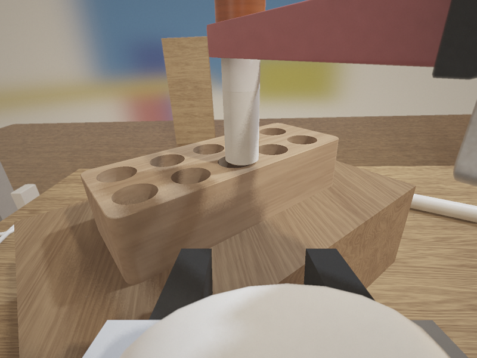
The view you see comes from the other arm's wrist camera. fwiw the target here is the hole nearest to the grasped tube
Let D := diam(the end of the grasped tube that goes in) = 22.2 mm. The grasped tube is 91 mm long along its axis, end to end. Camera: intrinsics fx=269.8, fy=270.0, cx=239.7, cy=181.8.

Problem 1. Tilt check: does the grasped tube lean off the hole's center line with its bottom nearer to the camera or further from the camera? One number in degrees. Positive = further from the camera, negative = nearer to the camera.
1

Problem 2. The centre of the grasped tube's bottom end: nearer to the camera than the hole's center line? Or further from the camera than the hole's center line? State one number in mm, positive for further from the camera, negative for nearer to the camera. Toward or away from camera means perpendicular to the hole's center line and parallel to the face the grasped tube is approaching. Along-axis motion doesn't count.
-2

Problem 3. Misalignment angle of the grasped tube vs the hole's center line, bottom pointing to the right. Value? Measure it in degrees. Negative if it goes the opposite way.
-1
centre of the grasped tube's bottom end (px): [241, 159]
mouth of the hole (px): [235, 161]
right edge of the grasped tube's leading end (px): [256, 159]
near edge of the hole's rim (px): [235, 168]
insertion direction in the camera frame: [0.04, 0.90, 0.44]
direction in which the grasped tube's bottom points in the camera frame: [0.01, 0.89, 0.45]
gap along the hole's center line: 2 mm
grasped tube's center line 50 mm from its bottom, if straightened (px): [239, 80]
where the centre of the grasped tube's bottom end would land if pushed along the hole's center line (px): [242, 162]
